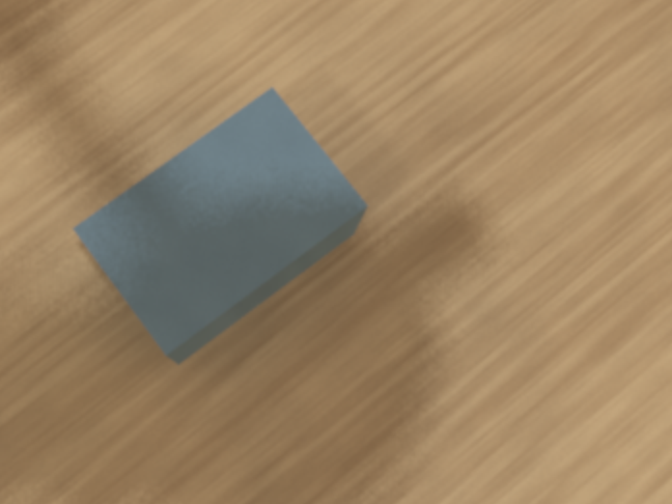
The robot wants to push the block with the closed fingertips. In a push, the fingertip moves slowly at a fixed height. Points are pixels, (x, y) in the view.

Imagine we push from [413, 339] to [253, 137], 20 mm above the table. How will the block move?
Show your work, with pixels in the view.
In the view, it goes mostly up.
The center of mass is at [223, 231]. Projected to the push's height, it's at [222, 224].
The push's line passes right of the center of mass.
Pushing up, right of the center of mass, turns it counterclockwise.
Answer: It slides, and turns counterclockwise by about 45° (seen from above).
